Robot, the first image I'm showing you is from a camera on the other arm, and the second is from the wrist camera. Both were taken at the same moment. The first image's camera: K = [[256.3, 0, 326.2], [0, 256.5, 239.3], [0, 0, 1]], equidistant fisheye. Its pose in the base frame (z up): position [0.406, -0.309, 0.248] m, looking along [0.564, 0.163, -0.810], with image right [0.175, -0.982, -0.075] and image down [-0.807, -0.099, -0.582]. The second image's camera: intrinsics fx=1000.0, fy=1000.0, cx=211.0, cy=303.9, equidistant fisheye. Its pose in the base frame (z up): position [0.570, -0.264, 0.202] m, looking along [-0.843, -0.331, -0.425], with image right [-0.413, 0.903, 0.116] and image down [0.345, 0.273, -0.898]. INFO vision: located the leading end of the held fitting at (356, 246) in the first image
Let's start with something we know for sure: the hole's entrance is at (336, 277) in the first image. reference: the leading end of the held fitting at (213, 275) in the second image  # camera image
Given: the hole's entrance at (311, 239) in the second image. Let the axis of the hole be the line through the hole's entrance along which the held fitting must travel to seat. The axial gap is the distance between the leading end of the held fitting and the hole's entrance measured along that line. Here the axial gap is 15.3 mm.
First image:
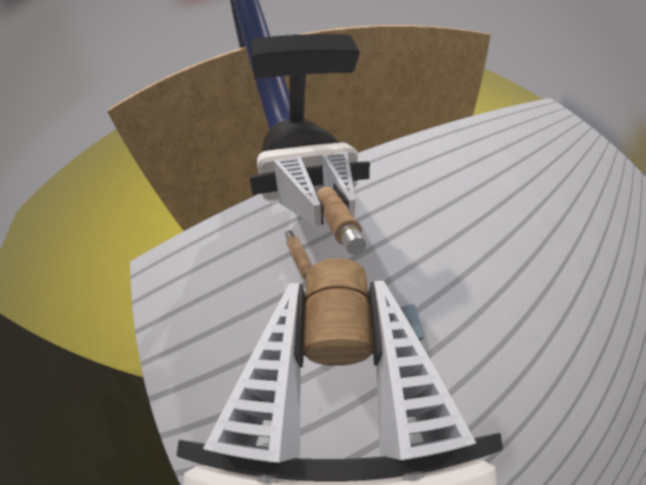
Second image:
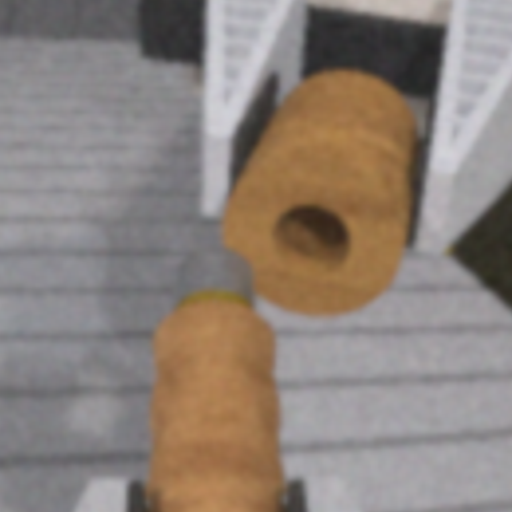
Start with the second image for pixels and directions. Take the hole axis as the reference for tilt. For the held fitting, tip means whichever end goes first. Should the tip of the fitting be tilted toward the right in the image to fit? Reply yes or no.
yes

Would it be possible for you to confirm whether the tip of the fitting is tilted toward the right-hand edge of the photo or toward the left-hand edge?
It is tilted toward the left-hand edge.

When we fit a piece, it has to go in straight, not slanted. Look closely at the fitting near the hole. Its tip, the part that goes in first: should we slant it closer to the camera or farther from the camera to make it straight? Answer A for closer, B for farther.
B

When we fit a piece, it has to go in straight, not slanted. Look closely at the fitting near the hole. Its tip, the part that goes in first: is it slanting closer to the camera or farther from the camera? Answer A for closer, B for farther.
A
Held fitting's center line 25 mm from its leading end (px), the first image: (339, 219)
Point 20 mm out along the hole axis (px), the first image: (335, 242)
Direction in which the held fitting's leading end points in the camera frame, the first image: [0.25, 0.54, -0.81]
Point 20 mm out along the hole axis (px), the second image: (281, 324)
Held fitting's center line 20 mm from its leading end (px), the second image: (215, 404)
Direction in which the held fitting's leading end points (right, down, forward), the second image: [-0.01, -0.70, 0.72]
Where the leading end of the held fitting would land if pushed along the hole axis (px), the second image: (243, 215)
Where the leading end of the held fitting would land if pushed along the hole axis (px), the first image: (359, 274)

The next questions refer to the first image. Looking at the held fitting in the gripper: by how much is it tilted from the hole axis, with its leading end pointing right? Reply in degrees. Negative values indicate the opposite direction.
16

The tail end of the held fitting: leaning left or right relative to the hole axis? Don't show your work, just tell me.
Left
